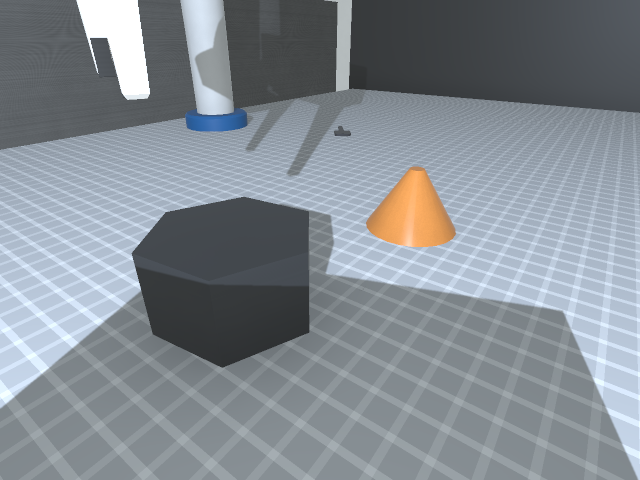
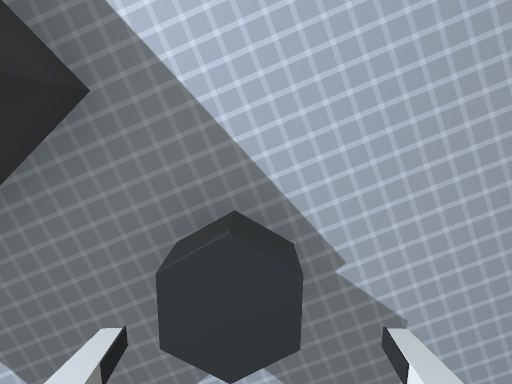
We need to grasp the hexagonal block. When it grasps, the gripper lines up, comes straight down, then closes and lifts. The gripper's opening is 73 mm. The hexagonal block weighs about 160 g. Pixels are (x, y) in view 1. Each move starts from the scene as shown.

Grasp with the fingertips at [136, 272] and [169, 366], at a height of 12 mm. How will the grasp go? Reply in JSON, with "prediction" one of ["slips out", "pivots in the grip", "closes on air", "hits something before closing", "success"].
{"prediction": "slips out"}

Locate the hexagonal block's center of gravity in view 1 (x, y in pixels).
[234, 269]

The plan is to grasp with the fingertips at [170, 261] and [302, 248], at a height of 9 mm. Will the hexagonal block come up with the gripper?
No.
